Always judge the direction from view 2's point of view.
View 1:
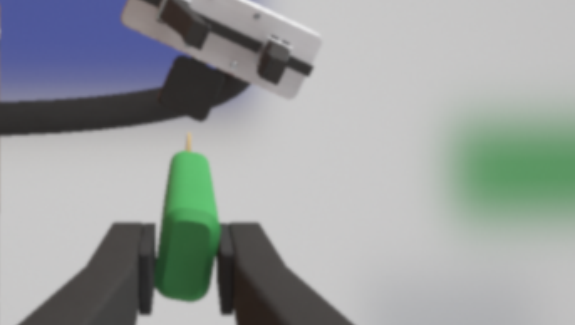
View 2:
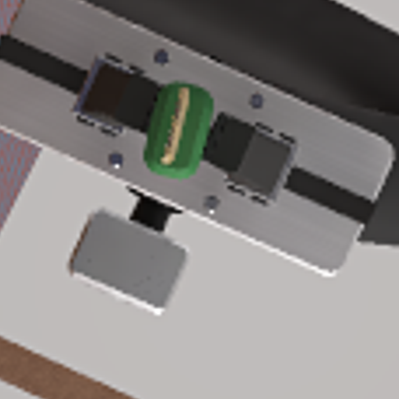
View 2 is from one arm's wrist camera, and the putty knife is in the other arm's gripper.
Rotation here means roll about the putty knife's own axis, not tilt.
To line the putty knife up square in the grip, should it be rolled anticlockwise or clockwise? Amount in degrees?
10° clockwise
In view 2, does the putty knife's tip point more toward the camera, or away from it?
Toward
